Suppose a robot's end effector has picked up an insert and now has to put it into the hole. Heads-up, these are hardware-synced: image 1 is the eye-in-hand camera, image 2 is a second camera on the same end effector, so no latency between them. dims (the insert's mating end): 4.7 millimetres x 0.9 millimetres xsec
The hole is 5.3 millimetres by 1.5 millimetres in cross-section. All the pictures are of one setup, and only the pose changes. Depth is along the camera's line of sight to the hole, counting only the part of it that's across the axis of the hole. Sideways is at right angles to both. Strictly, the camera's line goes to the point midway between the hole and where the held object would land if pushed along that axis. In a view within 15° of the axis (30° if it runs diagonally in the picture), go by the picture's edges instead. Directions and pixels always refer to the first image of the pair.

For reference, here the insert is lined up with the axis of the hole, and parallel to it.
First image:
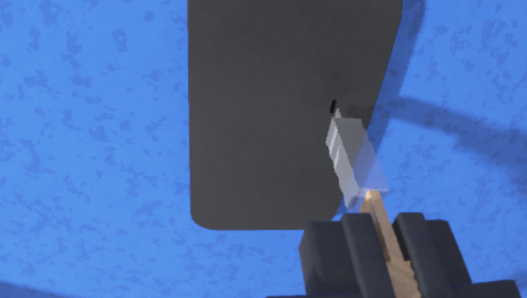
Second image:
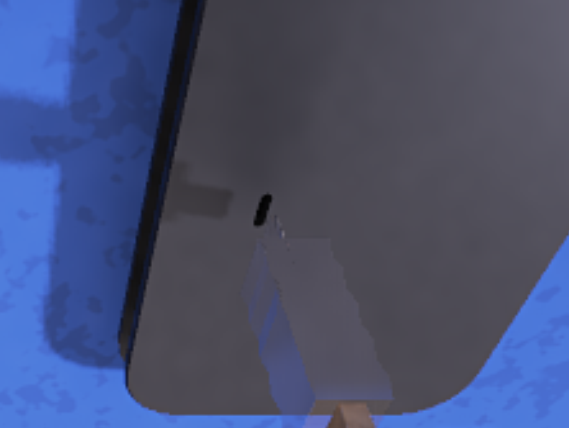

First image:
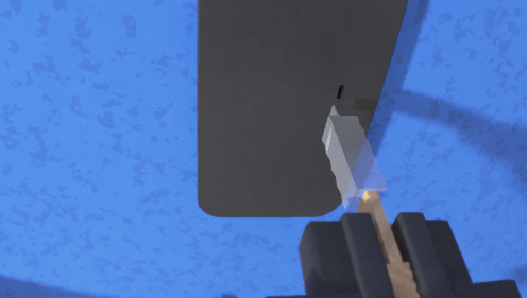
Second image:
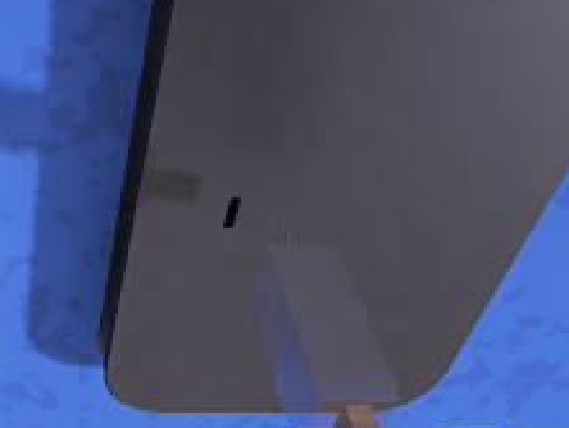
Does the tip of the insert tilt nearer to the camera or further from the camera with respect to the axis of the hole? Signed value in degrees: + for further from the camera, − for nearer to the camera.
-2
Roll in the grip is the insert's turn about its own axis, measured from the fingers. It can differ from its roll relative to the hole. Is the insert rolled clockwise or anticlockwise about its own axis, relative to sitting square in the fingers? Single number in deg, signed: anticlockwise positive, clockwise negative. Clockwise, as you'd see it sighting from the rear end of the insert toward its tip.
0
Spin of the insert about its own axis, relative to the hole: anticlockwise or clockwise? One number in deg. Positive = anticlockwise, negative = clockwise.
0
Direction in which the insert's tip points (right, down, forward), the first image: [-0.03, -0.78, 0.63]

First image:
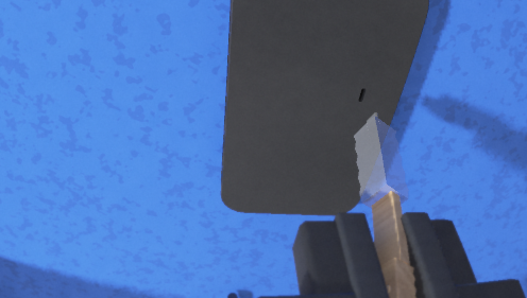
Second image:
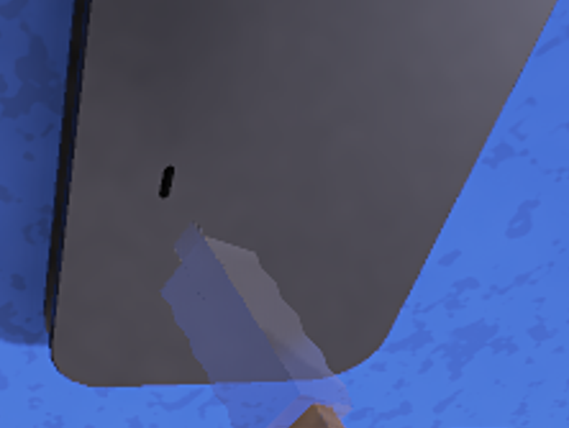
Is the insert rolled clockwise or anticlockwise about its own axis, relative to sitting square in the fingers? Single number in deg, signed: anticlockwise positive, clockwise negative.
-26
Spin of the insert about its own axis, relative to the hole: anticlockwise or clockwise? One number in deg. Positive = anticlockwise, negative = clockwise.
-26
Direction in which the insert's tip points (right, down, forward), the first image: [0.20, -0.75, 0.63]

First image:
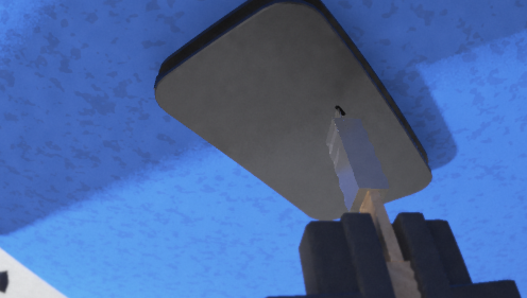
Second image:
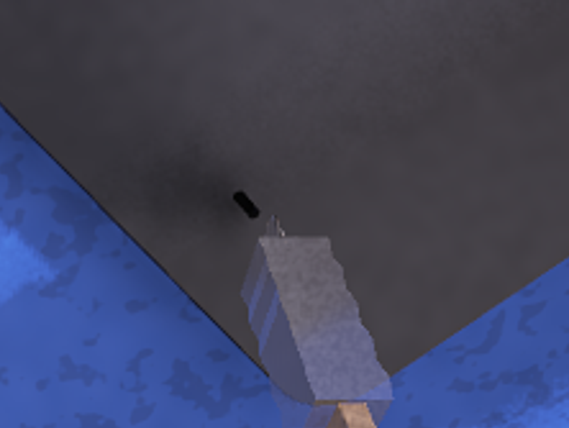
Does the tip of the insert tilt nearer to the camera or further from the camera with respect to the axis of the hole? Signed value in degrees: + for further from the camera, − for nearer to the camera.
8
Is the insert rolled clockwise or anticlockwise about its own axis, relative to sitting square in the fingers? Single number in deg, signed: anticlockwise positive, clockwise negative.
0
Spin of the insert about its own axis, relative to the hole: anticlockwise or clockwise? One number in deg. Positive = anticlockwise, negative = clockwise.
-44
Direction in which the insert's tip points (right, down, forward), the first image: [0.00, -0.76, 0.65]

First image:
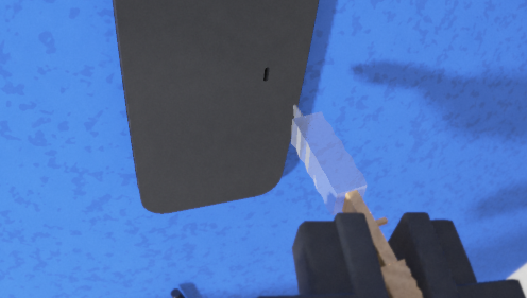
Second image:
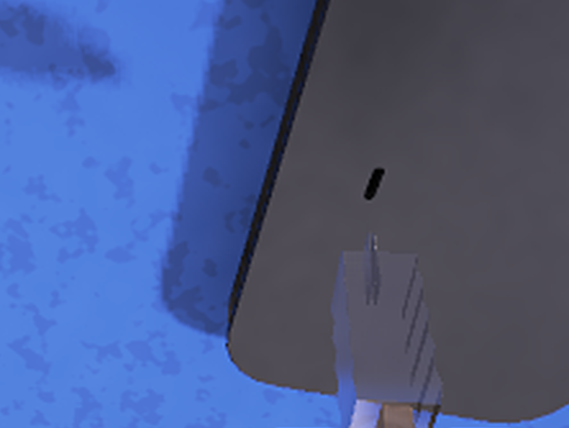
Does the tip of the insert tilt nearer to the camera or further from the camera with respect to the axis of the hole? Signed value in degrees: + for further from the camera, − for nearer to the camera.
0
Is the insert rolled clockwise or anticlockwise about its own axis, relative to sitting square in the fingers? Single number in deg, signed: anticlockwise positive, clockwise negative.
8
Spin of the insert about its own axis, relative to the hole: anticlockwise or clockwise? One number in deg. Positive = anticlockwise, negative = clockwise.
9
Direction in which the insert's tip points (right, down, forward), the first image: [-0.24, -0.77, 0.60]
